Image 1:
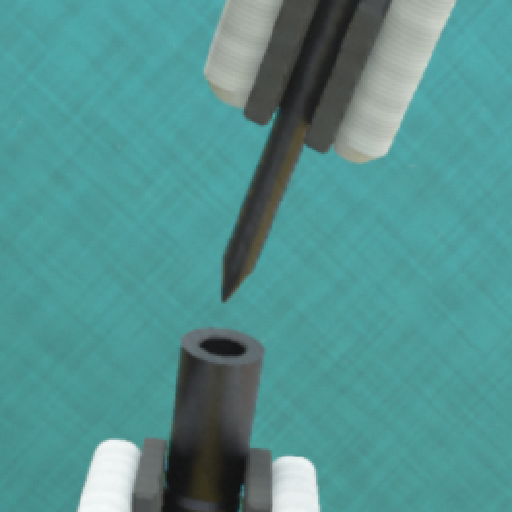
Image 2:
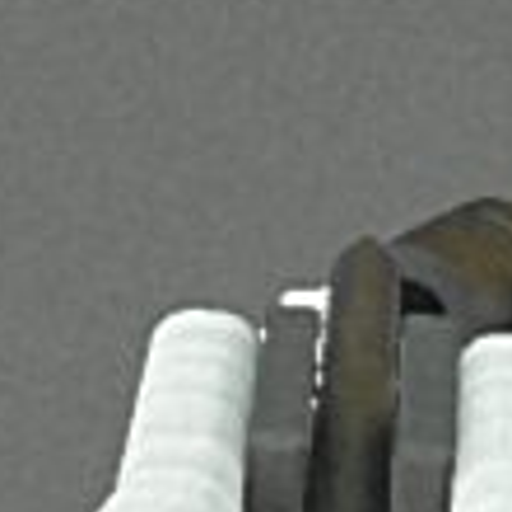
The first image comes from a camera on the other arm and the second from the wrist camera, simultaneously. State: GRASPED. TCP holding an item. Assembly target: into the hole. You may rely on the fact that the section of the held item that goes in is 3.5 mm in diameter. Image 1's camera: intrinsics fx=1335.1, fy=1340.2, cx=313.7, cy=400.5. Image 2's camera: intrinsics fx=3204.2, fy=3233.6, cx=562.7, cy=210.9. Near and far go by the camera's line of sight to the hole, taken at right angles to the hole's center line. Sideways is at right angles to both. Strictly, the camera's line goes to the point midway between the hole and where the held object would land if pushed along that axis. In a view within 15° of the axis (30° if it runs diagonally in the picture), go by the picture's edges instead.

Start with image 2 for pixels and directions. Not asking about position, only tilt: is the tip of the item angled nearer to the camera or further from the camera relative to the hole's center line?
further
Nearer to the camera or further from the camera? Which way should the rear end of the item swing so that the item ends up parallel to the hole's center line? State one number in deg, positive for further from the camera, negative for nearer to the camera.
4
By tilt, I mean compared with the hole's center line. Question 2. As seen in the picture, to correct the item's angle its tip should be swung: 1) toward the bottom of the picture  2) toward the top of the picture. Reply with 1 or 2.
1
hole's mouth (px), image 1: (223, 345)
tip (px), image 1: (223, 301)
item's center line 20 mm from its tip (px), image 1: (285, 141)
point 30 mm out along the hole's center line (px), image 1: (265, 47)
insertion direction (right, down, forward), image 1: [-0.16, 0.88, 0.45]
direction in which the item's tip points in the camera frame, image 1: [-0.33, 0.69, 0.64]
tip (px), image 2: (368, 239)
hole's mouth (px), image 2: (400, 327)
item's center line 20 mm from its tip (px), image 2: (355, 396)
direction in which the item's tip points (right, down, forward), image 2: [-0.03, -0.34, 0.94]
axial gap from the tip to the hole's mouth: 2.7 mm
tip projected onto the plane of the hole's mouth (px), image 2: (381, 232)
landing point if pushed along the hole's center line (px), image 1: (220, 324)
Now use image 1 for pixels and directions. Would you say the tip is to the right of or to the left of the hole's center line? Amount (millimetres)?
0.6 mm left
